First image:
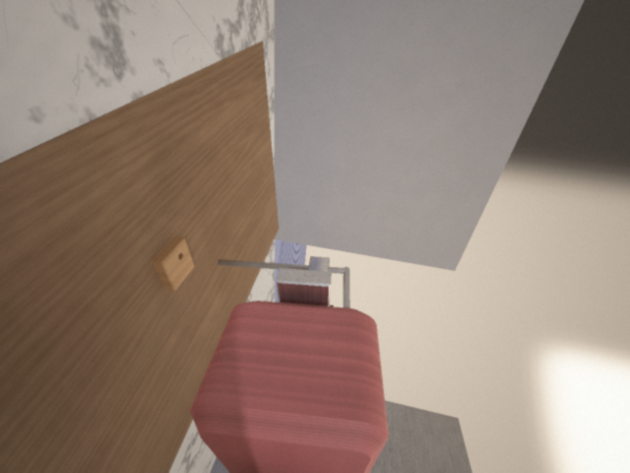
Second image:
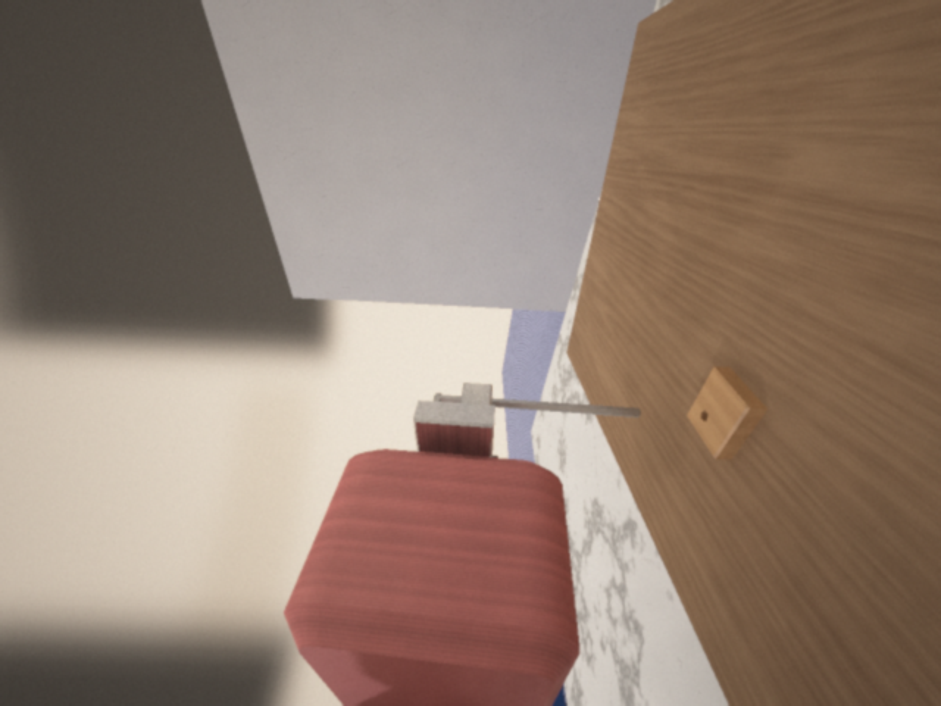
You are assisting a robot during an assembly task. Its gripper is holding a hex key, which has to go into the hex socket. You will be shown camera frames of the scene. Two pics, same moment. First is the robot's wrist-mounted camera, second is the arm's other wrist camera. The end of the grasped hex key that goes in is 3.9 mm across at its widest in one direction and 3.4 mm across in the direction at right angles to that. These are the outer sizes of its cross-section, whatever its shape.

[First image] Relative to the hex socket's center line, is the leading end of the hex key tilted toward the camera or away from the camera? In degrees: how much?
Toward, 1 deg
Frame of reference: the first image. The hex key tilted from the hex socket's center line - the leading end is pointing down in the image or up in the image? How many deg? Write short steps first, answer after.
Leading end at [218, 262]
50 mm back along its center line: [295, 267]
If it were straight, that would be at [294, 276]
The difference has a component of 9.3 px up in the image
At about 1.63 px/mm, that's 9.3 / 1.63 = 5.7 mm
Its rear end leans asin(5.7 / 50) = 7° that way, so its leading end points down in the image
Answer: Down, 7 deg
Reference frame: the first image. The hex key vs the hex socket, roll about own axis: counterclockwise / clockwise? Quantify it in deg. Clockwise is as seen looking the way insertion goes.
Hard to tell from this view: somewhere between 13 deg clockwise and 26 deg counterclockwise. A closer look or another angle would help.
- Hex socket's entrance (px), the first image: [181, 256]
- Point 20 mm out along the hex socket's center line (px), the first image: [209, 261]
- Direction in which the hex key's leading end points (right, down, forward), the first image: [-0.99, -0.06, 0.08]
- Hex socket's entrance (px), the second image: [703, 416]
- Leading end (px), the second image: [639, 412]
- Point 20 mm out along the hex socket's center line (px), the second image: [654, 414]
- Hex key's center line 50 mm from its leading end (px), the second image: [513, 404]
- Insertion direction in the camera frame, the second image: [1.00, 0.05, 0.03]
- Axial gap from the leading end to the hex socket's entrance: 25.7 mm
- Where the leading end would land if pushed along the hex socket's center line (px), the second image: [702, 415]
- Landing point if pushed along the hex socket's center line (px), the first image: [181, 255]
